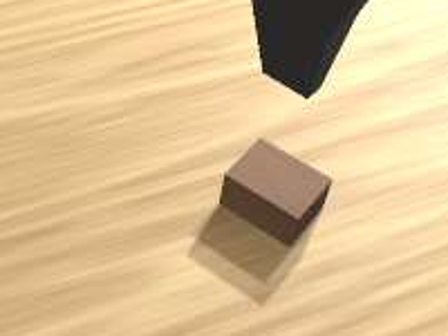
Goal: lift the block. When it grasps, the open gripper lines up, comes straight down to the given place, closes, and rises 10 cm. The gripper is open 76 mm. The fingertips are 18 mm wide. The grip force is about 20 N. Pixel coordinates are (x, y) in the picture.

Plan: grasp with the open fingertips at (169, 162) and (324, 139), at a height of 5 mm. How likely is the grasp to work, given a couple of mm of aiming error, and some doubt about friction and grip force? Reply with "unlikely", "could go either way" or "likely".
unlikely
